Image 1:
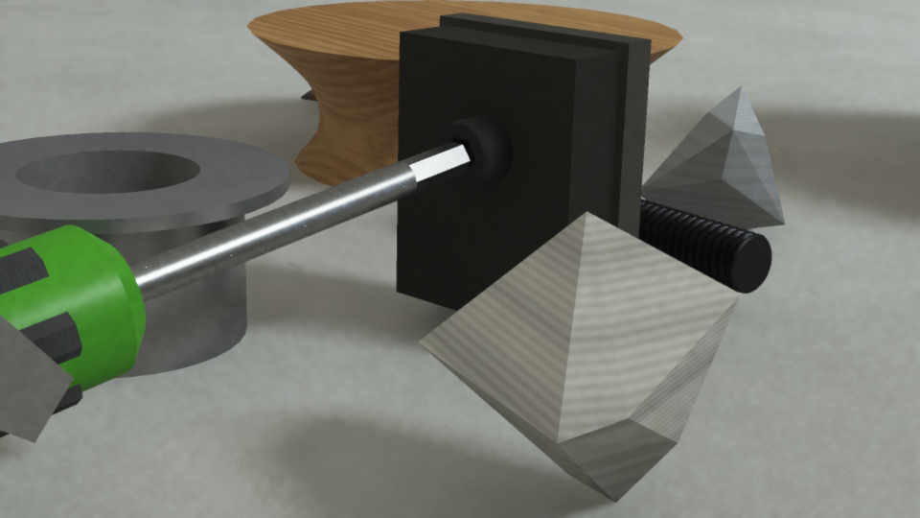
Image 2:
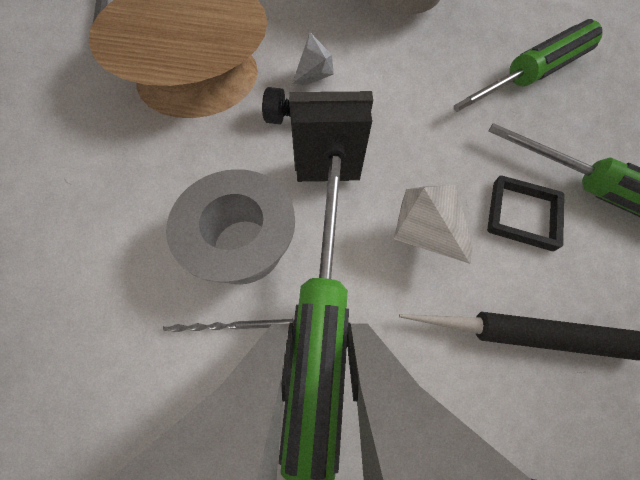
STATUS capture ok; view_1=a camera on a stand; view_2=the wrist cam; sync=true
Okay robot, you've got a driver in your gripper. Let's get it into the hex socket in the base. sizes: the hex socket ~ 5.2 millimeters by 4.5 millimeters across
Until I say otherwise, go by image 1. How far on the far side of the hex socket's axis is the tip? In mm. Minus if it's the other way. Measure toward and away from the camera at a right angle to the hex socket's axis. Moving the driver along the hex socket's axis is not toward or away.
-0.5
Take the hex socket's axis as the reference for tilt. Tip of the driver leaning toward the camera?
Yes
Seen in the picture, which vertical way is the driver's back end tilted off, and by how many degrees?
Down, 6.3°
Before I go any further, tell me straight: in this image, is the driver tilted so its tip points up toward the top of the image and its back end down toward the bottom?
Yes
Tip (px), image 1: (459, 156)
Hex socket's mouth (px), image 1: (459, 155)
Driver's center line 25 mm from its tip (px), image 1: (316, 213)
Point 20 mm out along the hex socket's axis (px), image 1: (358, 179)
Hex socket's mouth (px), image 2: (334, 157)
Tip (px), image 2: (335, 158)
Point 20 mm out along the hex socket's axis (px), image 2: (336, 195)
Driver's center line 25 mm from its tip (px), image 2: (330, 211)
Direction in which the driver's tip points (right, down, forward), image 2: [0.09, -0.96, 0.28]
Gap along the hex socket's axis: 0.6 mm
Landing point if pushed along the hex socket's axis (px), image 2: (335, 157)
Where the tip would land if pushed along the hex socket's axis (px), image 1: (462, 156)
